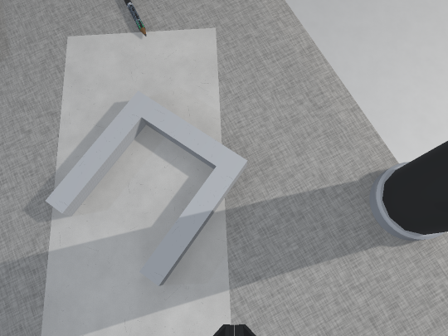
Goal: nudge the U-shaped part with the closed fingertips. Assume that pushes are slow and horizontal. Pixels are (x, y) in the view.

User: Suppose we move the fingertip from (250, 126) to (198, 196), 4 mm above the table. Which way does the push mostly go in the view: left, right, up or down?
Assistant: down

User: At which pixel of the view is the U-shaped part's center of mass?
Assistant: (159, 170)

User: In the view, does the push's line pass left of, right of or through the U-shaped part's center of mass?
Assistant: Right of it

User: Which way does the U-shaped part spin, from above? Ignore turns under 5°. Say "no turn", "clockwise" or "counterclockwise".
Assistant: clockwise
